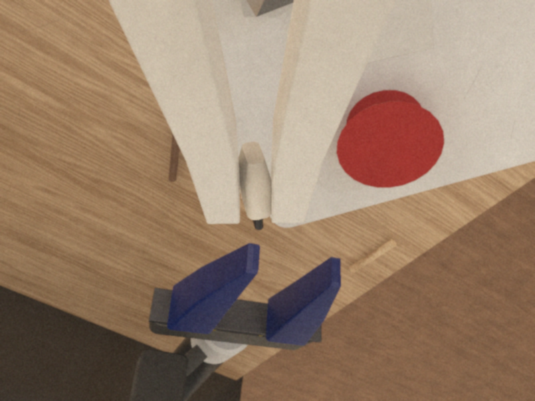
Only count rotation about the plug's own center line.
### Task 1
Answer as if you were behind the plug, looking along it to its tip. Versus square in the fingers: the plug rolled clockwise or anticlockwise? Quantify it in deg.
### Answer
13° anticlockwise
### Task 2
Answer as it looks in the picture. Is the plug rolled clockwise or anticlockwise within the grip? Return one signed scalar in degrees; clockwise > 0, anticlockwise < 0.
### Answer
-13
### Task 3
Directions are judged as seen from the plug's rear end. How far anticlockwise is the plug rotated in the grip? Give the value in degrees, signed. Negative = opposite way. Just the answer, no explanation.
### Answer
13
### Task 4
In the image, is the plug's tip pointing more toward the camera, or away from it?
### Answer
away
